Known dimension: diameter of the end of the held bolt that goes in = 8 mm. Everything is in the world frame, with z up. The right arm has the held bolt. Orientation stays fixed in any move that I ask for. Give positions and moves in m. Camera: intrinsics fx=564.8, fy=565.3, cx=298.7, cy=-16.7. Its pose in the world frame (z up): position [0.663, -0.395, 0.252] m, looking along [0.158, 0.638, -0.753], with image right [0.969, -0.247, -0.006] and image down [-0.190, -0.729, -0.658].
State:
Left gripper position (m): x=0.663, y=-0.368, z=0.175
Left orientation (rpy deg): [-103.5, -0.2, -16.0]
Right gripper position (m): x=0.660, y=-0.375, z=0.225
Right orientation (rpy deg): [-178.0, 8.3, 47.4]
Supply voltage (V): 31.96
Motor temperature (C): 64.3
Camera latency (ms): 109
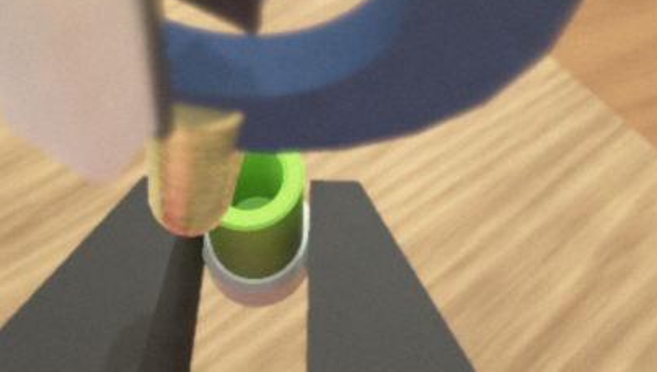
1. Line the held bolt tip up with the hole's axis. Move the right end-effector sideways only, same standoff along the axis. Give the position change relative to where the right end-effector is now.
x=0.006, y=0.007, z=-0.001
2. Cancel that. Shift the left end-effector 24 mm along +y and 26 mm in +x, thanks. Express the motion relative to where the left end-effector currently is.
x=0.026, y=0.024, z=0.000
